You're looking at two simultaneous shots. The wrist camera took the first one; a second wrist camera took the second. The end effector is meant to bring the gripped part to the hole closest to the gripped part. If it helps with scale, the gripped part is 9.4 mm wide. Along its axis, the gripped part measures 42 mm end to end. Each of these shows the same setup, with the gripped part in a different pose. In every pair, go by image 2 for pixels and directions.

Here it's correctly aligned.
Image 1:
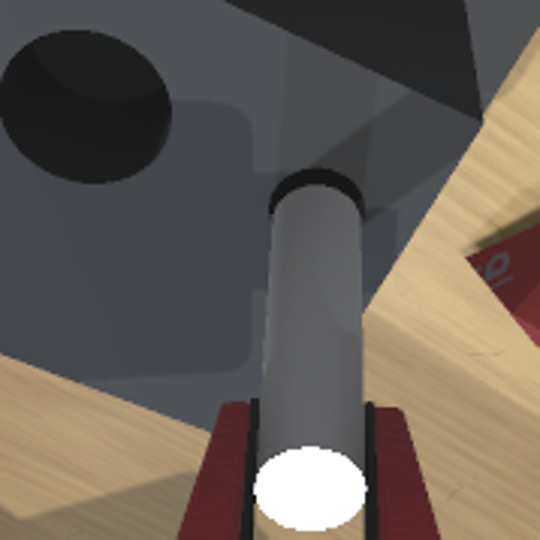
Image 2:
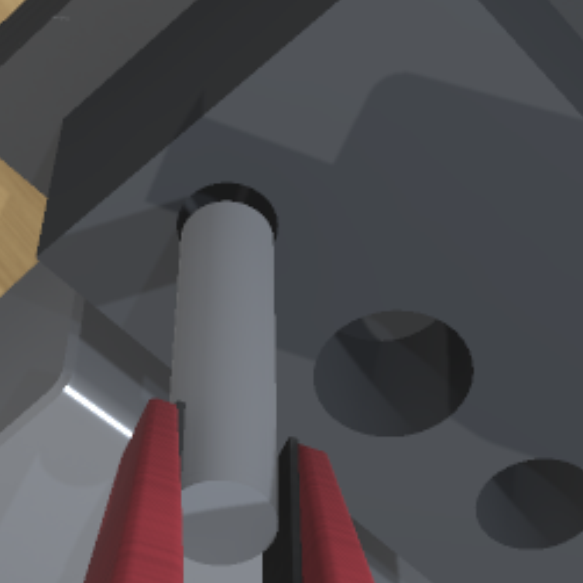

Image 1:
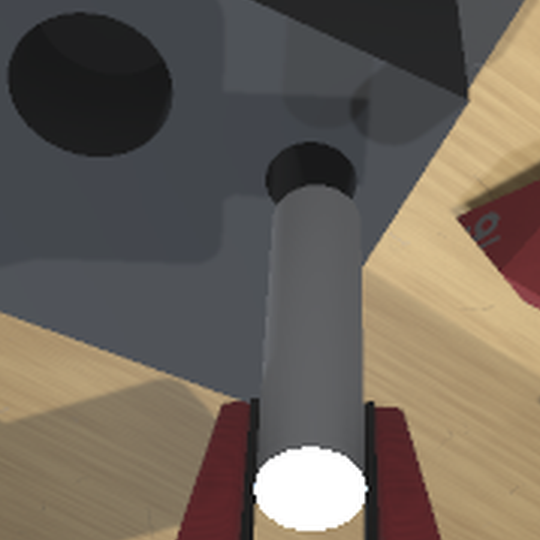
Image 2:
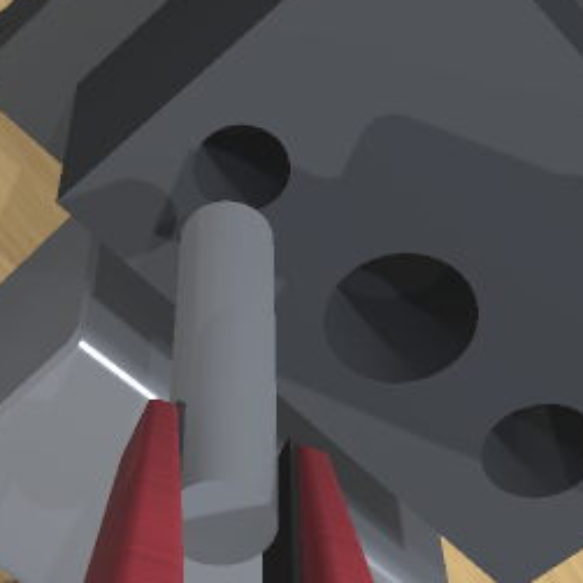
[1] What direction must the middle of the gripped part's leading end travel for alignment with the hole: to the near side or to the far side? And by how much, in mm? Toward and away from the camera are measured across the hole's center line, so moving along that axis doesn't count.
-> 2 mm to the near side

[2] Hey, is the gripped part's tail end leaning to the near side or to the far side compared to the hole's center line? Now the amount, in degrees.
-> 3° to the far side

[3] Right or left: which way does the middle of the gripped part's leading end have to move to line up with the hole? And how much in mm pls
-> 2 mm right
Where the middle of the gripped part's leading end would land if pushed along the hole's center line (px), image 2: (226, 185)
